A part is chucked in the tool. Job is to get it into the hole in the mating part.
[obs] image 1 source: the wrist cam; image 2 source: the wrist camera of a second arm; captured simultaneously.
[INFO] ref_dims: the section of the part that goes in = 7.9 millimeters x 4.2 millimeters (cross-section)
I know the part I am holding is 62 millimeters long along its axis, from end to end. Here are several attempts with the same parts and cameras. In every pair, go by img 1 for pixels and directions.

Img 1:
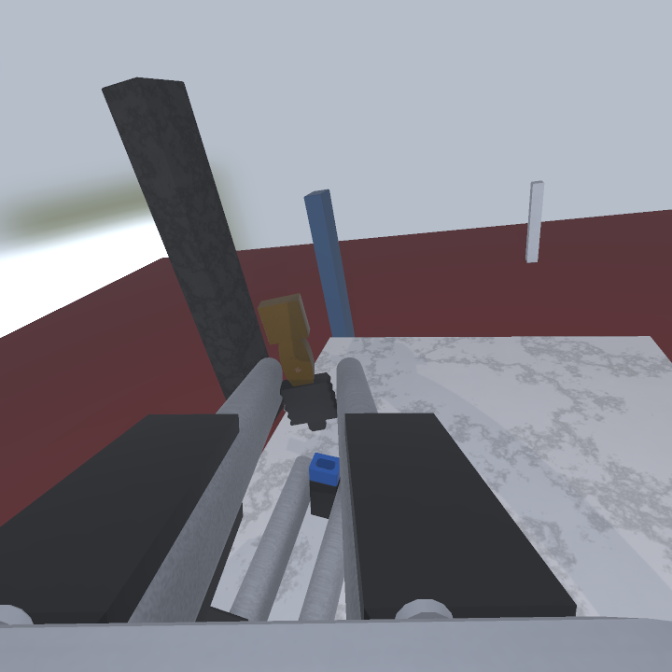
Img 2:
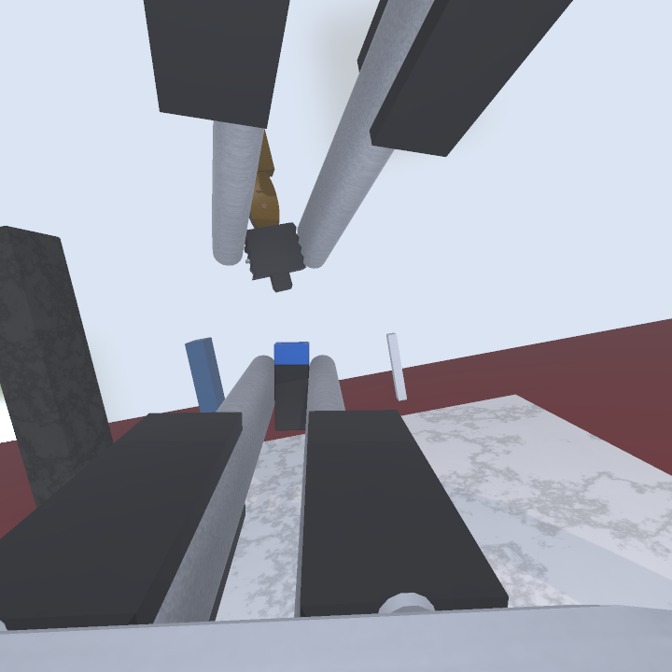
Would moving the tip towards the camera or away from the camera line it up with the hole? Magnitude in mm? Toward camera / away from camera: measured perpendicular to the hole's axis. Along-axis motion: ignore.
towards, 2 mm

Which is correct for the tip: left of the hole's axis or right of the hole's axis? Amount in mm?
left, 3 mm
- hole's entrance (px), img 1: (325, 463)
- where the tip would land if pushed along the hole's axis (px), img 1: (319, 460)
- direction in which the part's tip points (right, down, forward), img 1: [0.22, 0.88, 0.43]
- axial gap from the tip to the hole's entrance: 21 mm

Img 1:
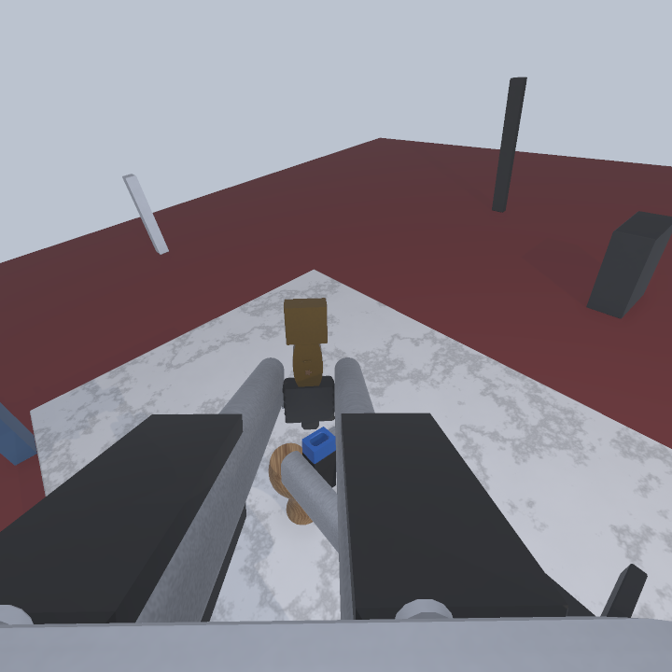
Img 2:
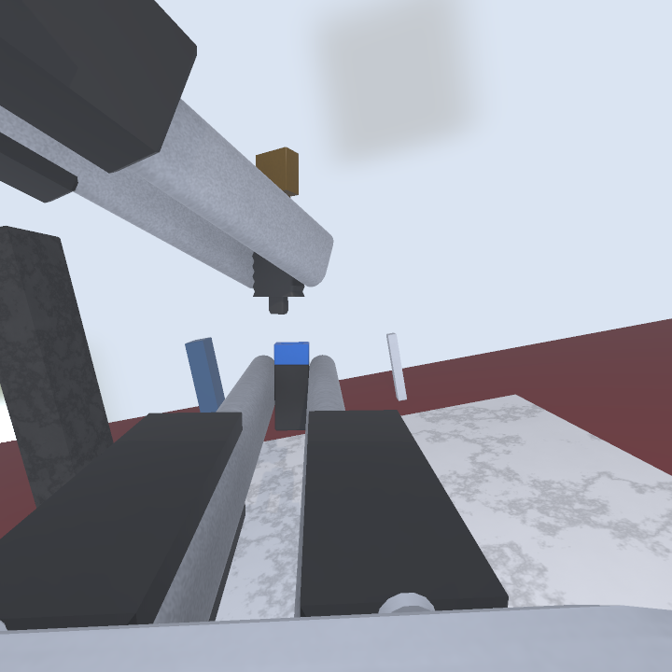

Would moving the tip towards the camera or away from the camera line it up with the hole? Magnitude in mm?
away, 4 mm

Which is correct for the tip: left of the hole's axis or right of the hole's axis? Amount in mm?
left, 4 mm
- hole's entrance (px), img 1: (319, 438)
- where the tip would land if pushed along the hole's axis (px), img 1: (311, 445)
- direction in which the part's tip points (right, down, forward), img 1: [-0.01, 0.86, 0.51]
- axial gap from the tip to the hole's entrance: 12 mm

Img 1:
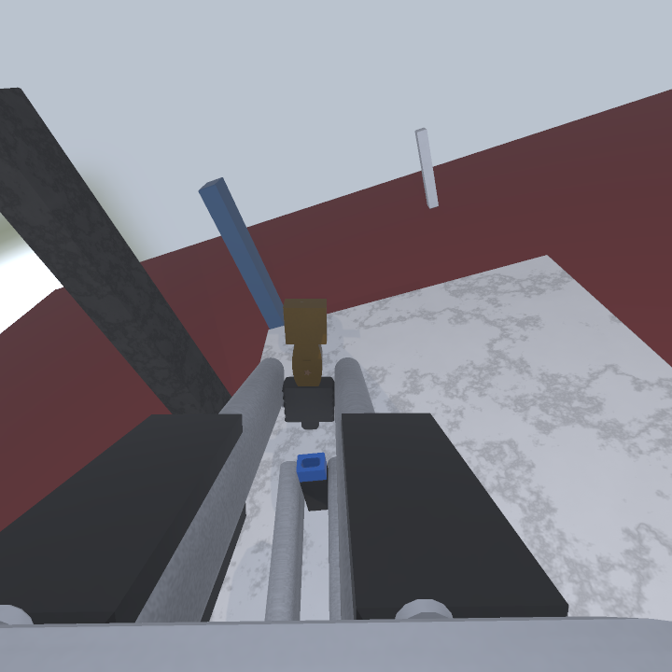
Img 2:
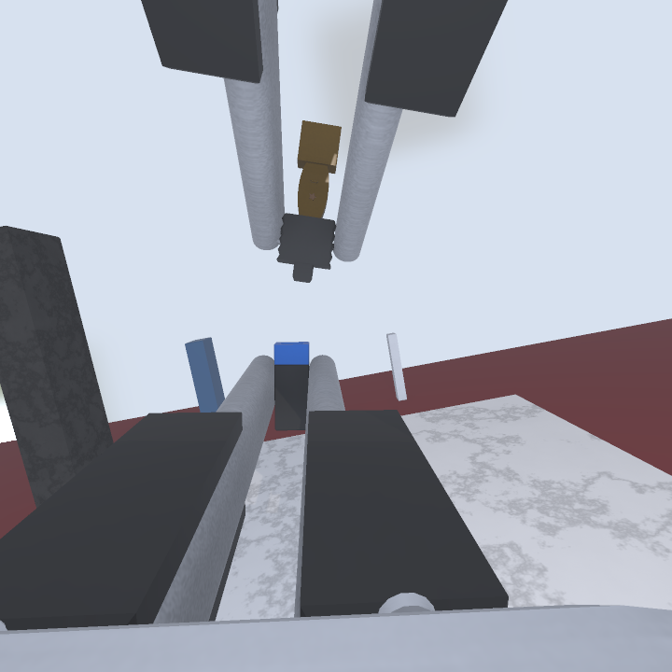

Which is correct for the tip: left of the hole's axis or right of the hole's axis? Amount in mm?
right, 4 mm
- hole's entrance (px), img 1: (310, 462)
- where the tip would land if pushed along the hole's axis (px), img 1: (318, 461)
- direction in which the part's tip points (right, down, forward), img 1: [-0.01, 0.86, 0.51]
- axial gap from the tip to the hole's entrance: 25 mm

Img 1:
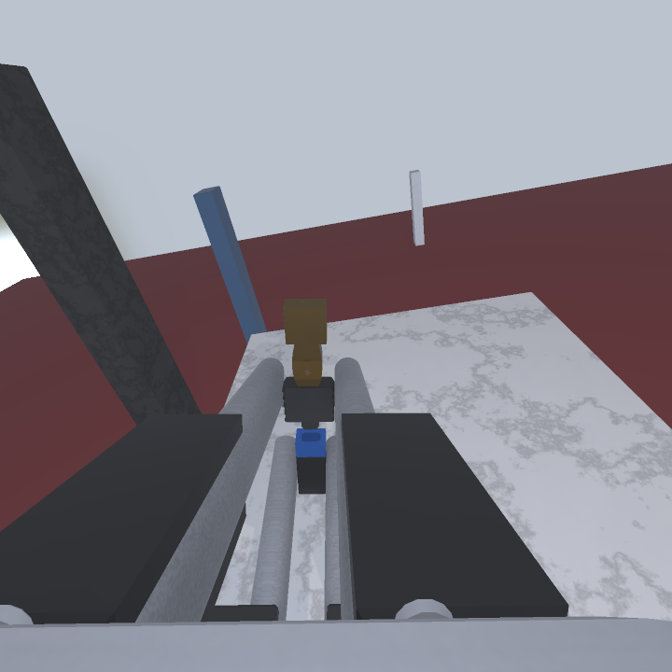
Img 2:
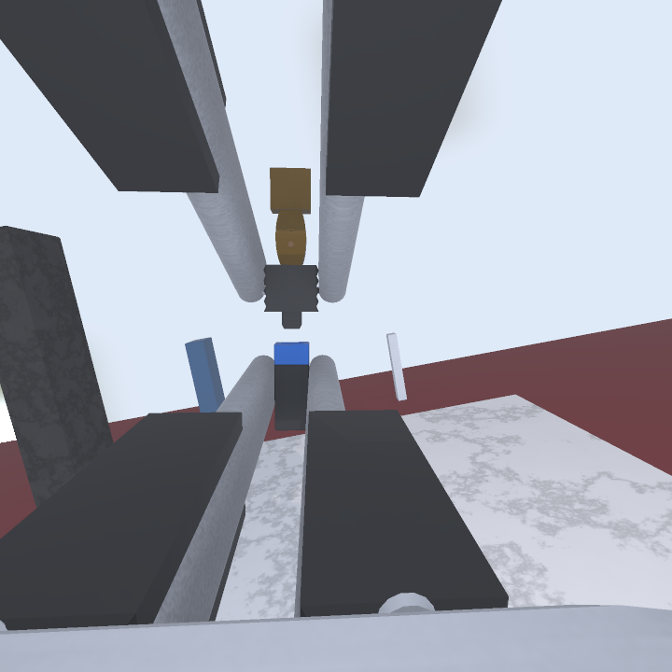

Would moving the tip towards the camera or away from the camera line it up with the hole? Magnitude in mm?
0 mm

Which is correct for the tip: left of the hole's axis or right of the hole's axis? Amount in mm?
0 mm
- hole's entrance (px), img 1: (310, 436)
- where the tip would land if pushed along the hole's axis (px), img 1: (310, 436)
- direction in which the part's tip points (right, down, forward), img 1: [-0.01, 0.86, 0.51]
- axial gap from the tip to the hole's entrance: 6 mm

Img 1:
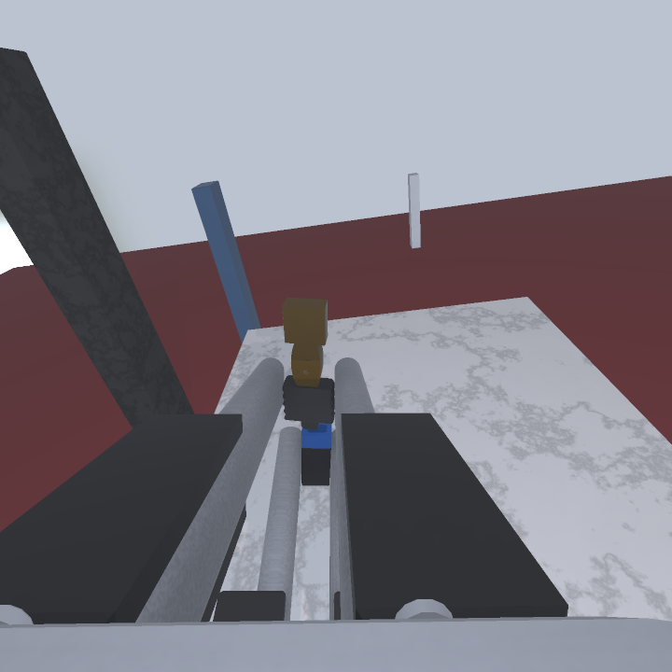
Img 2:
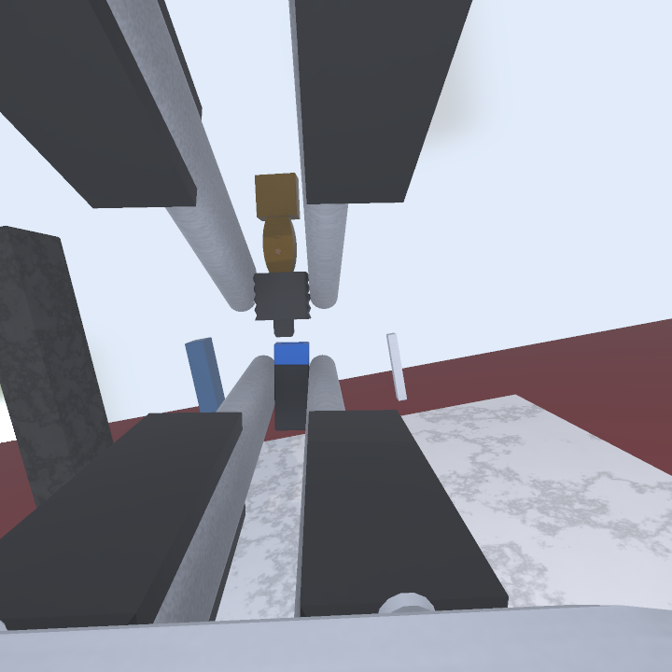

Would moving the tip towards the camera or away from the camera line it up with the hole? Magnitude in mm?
away, 2 mm

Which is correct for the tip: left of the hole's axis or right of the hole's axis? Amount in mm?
left, 3 mm
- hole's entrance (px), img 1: (316, 427)
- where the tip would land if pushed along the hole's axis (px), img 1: (310, 431)
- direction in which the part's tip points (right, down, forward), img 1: [-0.01, 0.86, 0.51]
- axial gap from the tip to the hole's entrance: 3 mm

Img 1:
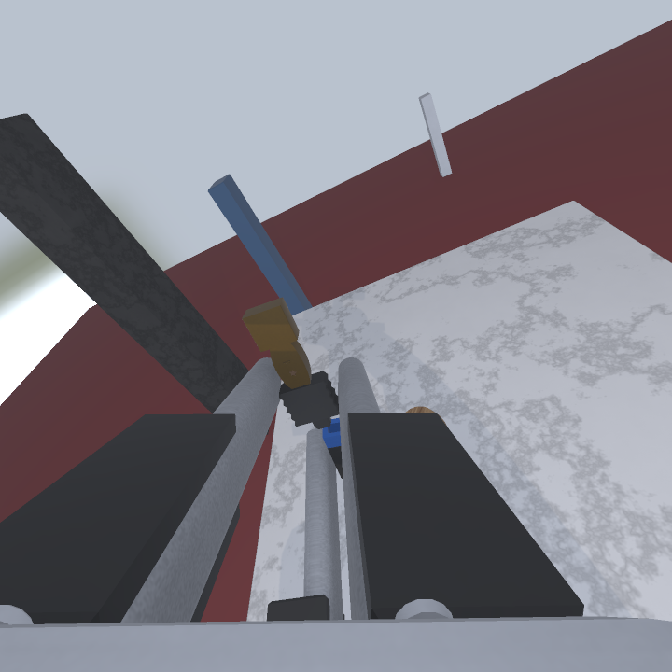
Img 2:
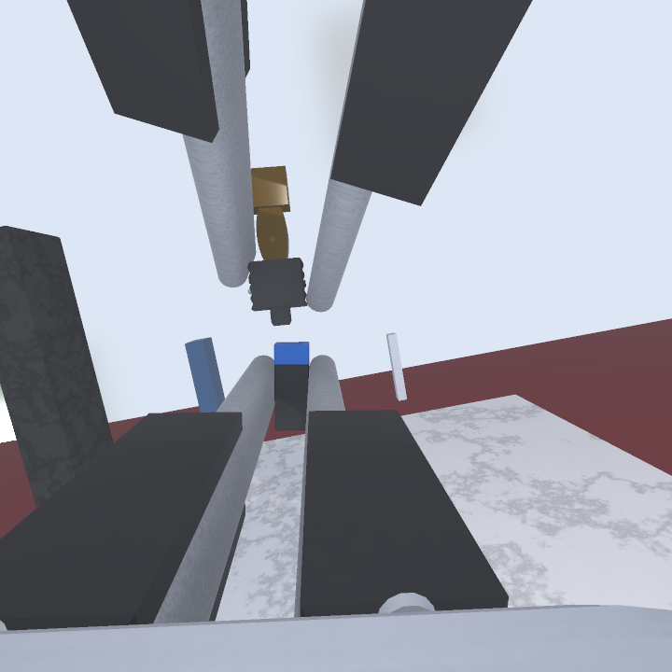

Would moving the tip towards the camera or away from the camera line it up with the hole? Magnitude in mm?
away, 3 mm

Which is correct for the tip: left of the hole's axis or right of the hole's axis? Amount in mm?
left, 5 mm
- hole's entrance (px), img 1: (336, 426)
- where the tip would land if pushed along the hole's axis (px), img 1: (328, 435)
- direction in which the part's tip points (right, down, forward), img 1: [0.35, 0.82, 0.45]
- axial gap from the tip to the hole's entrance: 8 mm
